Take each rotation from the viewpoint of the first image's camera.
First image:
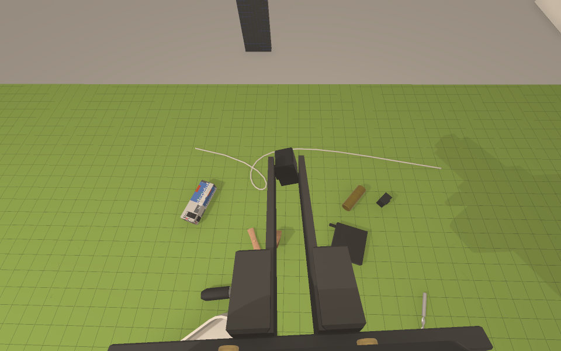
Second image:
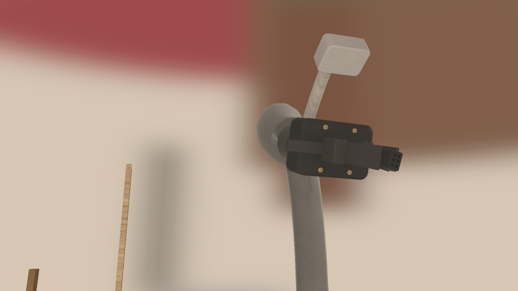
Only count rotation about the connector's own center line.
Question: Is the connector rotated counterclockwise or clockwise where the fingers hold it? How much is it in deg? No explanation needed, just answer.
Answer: 12° counterclockwise
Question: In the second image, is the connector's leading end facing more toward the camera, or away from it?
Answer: Toward
